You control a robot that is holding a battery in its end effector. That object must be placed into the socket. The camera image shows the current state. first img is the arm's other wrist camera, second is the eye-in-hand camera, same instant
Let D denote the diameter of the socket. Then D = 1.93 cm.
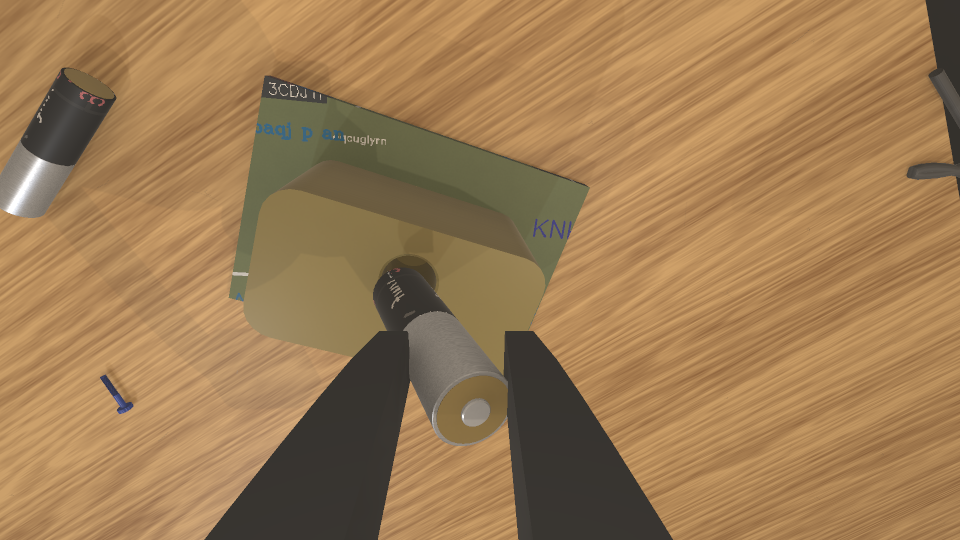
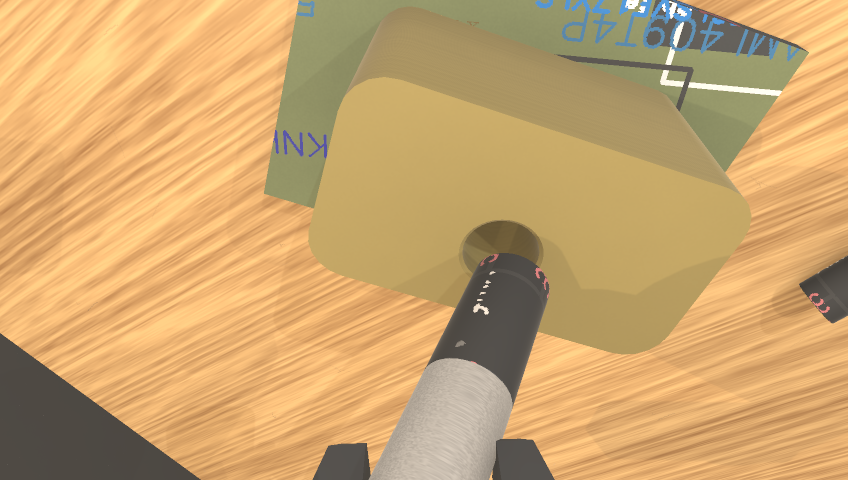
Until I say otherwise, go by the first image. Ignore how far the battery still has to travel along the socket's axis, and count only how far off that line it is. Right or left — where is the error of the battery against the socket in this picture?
Left
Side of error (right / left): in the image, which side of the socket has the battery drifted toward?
Left
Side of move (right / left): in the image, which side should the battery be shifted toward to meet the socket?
Right
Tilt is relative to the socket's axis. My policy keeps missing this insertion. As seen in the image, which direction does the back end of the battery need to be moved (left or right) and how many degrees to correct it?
Left, 17 degrees
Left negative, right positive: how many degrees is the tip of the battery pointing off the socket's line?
-17°
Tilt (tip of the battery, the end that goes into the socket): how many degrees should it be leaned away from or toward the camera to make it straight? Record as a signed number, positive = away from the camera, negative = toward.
-4°
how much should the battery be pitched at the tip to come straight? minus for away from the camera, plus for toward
+4°
